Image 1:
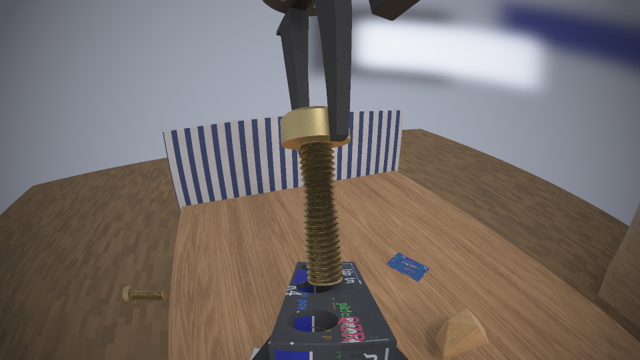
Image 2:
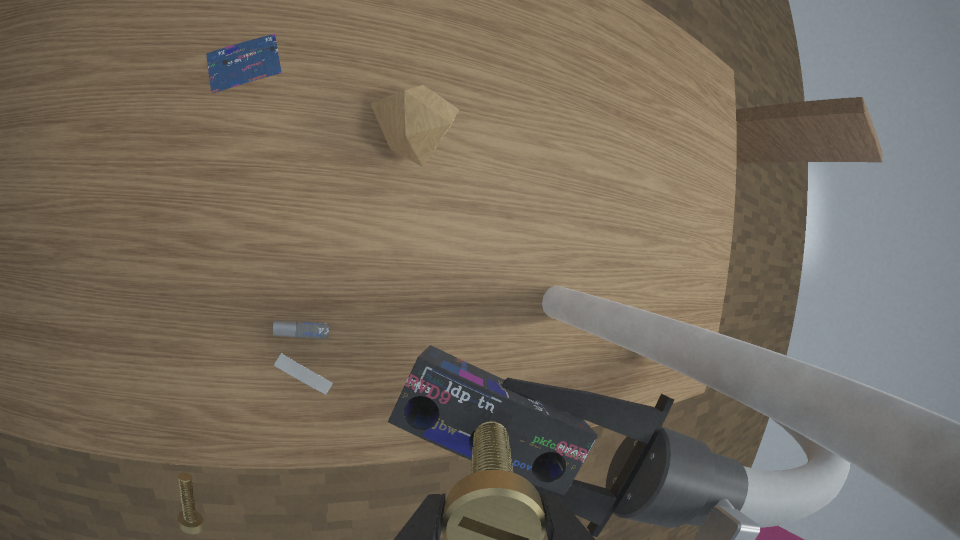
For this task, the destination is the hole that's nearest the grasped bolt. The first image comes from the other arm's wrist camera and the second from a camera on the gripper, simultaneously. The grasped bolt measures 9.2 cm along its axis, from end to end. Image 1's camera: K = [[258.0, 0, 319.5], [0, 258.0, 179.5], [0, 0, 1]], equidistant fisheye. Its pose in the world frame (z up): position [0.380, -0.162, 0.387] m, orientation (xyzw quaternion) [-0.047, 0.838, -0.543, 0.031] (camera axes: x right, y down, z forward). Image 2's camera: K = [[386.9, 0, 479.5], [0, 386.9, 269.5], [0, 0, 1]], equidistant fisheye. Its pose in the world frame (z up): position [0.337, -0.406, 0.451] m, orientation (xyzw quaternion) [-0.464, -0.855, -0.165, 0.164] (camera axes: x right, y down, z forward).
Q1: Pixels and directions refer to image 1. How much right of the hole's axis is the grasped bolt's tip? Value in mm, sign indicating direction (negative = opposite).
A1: +6
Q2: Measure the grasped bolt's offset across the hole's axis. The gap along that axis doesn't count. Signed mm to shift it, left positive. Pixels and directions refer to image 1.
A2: 6 mm
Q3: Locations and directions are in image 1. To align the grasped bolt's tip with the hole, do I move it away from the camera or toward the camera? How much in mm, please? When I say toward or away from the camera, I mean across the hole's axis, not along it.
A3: 0 mm
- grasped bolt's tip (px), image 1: (325, 281)
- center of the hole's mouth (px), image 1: (314, 286)
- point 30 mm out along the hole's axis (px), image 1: (314, 234)
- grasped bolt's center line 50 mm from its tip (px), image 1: (319, 191)
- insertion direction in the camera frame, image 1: [0.00, 1.00, -0.07]
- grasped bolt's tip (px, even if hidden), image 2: (491, 436)
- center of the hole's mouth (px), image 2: (486, 442)
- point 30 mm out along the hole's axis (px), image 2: (488, 462)
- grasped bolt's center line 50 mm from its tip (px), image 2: (492, 478)
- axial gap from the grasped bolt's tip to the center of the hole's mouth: 3 mm
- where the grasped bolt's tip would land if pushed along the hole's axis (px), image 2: (490, 434)
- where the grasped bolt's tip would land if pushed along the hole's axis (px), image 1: (325, 286)
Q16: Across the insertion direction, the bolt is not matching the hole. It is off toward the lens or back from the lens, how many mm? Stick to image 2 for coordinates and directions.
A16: Toward the lens, 5 mm.
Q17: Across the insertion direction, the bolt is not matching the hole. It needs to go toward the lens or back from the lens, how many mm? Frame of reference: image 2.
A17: Back from the lens, 5 mm.
